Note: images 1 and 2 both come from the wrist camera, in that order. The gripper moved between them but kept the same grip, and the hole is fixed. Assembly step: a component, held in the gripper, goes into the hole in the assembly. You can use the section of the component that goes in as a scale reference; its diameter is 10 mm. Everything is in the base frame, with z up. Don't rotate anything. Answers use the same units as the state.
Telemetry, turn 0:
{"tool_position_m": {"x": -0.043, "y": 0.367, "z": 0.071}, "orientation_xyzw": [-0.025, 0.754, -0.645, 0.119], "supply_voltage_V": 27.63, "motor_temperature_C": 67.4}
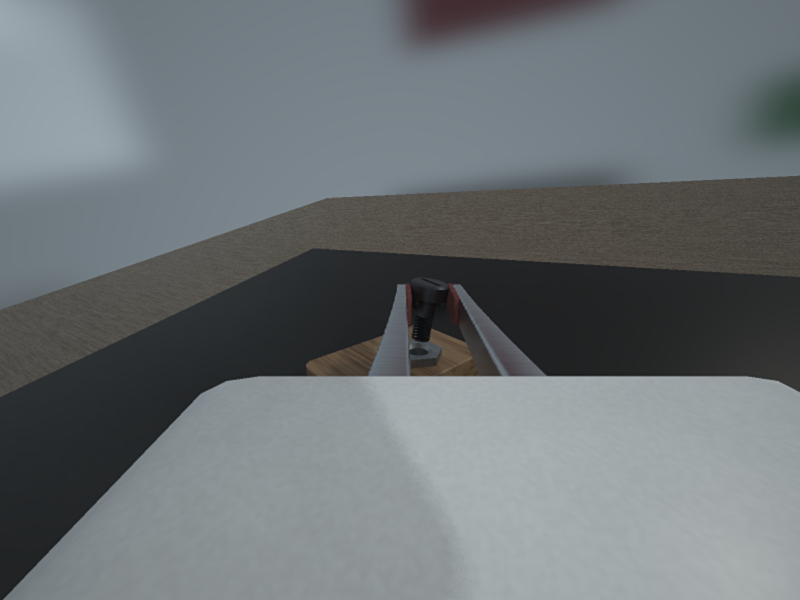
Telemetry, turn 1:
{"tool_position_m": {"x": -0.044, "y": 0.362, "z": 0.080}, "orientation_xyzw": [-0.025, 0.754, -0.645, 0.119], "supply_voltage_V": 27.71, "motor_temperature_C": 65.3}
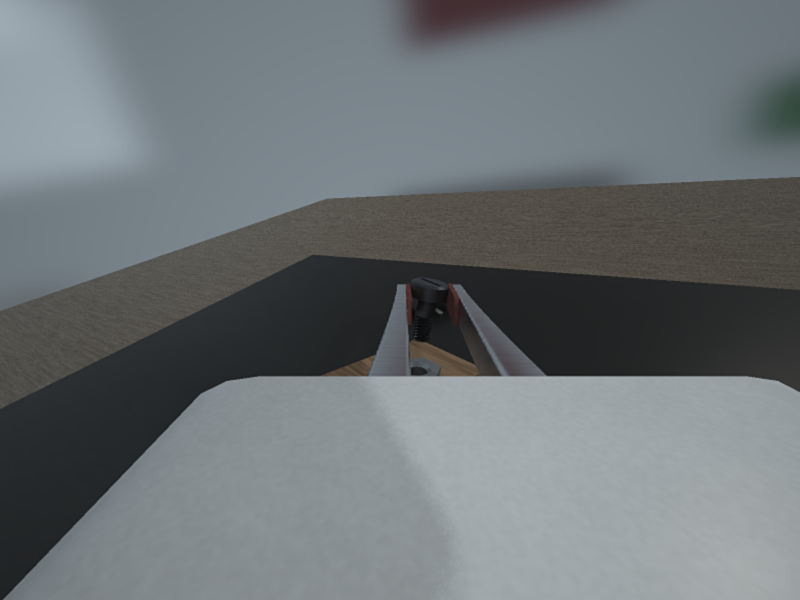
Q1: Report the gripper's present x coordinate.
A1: -0.044 m

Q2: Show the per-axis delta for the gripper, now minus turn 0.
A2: {"x": -0.001, "y": -0.005, "z": 0.009}

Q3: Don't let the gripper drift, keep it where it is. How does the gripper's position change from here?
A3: {"x": 0.000, "y": 0.000, "z": 0.000}
